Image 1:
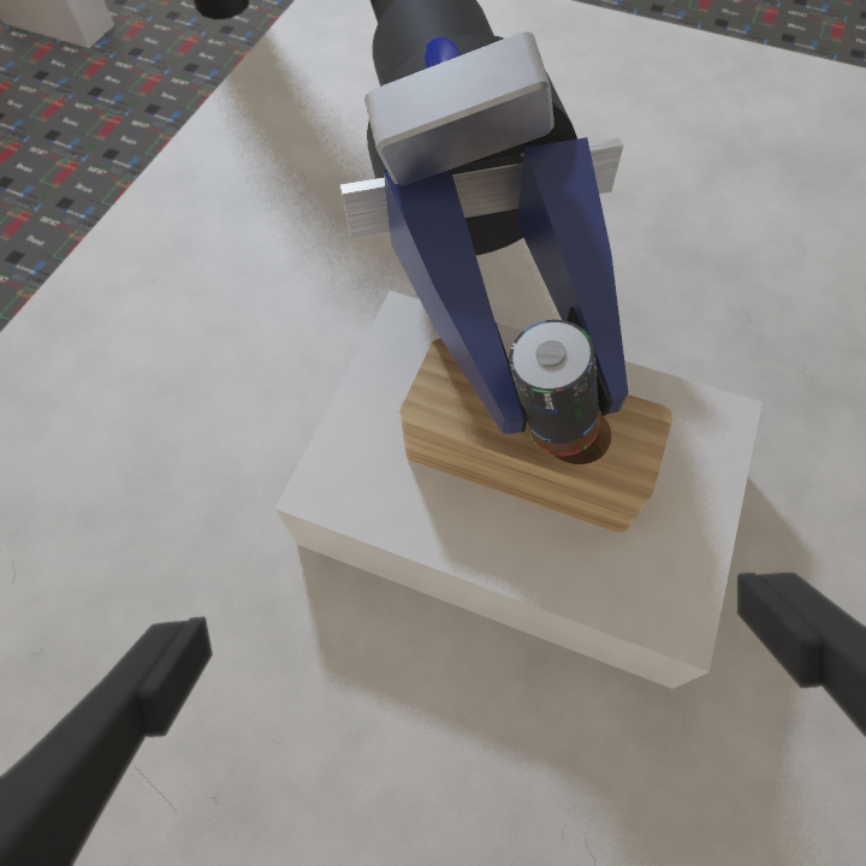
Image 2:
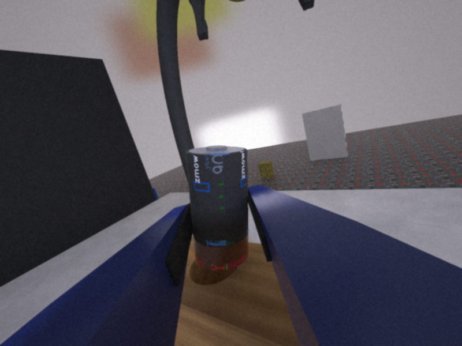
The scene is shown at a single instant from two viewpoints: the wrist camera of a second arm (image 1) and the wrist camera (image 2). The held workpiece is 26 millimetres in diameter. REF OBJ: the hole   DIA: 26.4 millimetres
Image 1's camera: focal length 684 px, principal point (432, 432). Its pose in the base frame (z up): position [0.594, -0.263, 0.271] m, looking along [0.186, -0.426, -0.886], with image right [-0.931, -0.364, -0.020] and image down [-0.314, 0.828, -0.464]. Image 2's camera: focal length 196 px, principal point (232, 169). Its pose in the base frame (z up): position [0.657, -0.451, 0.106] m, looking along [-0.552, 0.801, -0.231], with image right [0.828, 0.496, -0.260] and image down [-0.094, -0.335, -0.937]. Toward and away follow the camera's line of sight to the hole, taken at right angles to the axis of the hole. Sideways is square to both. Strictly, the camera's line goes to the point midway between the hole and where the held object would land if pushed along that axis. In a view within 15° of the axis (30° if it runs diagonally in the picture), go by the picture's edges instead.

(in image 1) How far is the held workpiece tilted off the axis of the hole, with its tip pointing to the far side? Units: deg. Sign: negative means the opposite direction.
7.0

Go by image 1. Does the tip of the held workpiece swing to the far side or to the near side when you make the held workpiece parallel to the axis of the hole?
near side

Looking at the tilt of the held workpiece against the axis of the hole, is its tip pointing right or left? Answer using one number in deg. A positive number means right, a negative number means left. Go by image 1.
11.2

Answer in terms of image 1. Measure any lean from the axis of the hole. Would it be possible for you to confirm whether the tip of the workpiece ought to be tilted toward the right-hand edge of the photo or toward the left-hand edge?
It ought to be tilted toward the left-hand edge.

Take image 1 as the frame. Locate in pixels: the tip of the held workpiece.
(563, 424)

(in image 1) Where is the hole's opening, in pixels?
(576, 432)

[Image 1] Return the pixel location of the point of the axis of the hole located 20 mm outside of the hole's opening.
(585, 406)

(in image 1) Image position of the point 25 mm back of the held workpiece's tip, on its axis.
(558, 392)

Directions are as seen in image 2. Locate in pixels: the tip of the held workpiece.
(221, 251)

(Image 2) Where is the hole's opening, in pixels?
(214, 263)

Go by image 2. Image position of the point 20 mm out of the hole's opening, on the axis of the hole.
(203, 228)

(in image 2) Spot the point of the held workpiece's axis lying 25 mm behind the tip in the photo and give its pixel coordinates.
(219, 203)

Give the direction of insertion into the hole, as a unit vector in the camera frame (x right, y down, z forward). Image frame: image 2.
[0.26, 0.94, 0.23]

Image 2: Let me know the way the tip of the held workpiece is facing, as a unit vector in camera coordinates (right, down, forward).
[0.03, 0.97, 0.24]

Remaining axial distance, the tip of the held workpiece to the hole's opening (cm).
0.63 cm

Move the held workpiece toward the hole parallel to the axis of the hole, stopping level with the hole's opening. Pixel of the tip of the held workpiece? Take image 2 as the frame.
(225, 262)

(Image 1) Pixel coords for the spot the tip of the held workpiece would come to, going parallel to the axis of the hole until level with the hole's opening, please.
(561, 432)

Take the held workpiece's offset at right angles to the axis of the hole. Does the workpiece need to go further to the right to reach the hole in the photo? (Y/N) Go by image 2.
N
